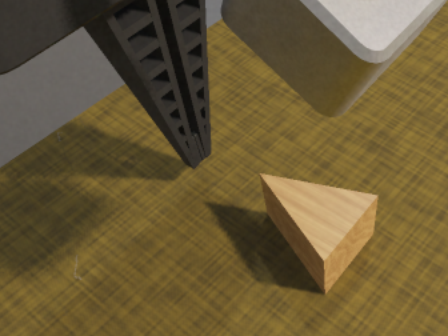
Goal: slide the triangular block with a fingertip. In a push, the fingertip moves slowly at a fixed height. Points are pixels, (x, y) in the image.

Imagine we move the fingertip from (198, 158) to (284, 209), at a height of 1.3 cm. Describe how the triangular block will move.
It slides along with almost no turn.
